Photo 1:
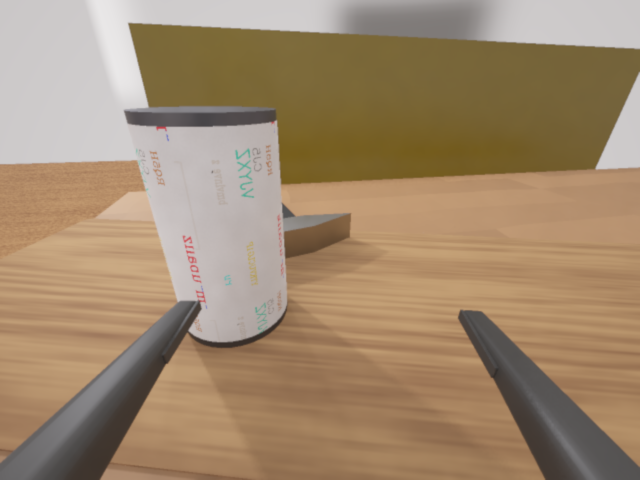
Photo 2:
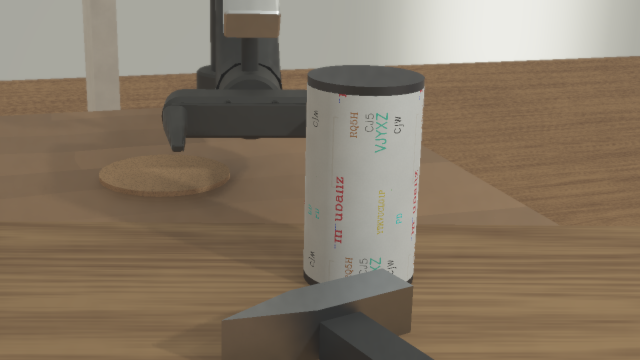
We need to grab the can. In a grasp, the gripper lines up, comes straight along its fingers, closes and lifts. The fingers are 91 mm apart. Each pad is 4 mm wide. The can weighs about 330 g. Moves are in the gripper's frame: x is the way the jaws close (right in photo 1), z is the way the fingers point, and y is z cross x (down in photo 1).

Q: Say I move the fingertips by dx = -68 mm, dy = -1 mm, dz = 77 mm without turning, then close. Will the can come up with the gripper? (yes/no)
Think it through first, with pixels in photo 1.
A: Open fingertips: [145, 215] and [293, 219]
Their height above the table: 62 mm
Way in: clear.
The fingers overlap it by 44 mm from their tips.
Width at the pads: 65 mm
Once gripped, the pads press on it head-on.
Weight: about 330 g
Center of mass: [224, 226]
The pads can hold that.
Answer: yes

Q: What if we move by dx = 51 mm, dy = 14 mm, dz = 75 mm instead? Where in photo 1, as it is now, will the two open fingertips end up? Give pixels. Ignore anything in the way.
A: [337, 244] and [488, 248]

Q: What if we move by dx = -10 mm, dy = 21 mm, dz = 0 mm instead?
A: [186, 344] and [419, 354]
